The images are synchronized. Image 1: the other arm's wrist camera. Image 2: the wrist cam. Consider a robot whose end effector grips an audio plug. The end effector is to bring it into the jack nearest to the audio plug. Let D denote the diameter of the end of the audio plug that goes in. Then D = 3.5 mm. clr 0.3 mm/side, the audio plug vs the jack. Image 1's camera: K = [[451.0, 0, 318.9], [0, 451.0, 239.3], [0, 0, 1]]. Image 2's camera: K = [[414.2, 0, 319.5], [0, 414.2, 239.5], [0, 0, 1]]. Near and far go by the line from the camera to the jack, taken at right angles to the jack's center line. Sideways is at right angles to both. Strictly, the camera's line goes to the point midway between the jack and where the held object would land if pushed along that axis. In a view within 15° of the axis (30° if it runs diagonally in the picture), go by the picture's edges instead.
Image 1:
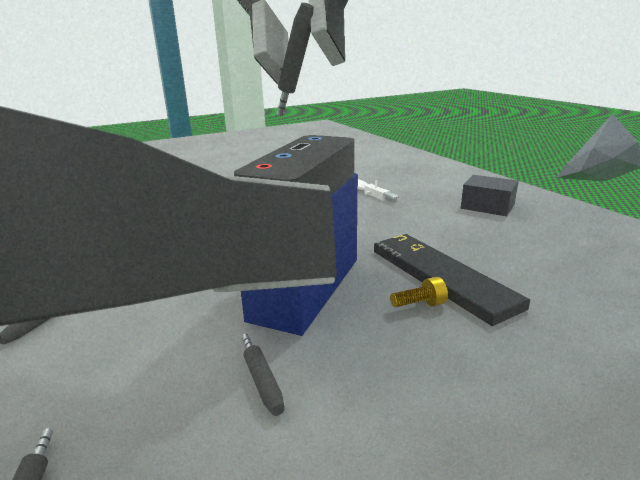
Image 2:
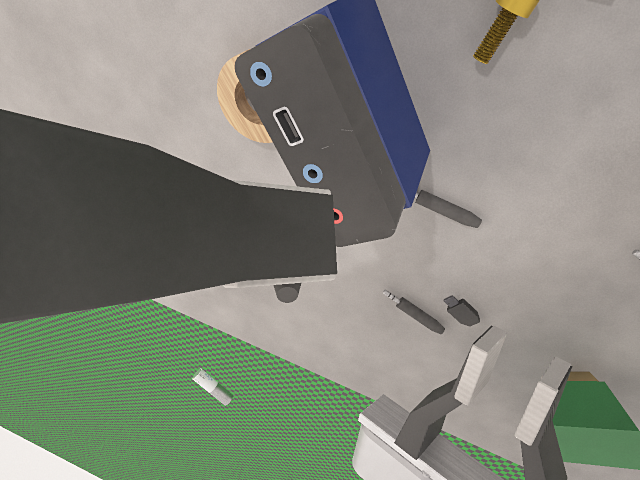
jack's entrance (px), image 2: [312, 173]
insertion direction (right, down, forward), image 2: [0.34, -0.59, 0.74]

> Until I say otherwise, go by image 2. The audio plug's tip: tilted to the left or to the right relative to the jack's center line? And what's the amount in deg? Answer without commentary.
18° left
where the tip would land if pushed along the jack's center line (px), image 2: [306, 170]
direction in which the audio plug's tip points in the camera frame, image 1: [-0.28, 0.71, 0.64]
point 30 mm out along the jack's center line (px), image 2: [281, 215]
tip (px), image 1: [279, 115]

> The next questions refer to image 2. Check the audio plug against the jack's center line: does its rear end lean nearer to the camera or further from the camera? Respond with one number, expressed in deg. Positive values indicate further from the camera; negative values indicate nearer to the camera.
-16
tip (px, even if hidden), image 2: [286, 195]
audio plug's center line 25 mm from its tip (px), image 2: [286, 235]
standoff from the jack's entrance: 19.8 mm
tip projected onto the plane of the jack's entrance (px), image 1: [282, 154]
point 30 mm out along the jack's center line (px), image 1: [279, 94]
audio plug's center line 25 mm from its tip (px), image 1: [292, 66]
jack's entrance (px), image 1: [283, 155]
